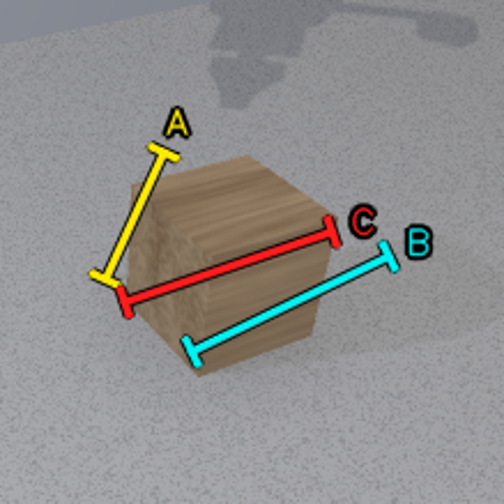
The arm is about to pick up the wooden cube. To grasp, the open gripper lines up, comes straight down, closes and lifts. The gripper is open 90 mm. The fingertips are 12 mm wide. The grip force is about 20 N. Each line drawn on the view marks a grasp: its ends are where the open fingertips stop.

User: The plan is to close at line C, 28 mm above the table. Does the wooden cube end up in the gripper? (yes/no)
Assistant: yes
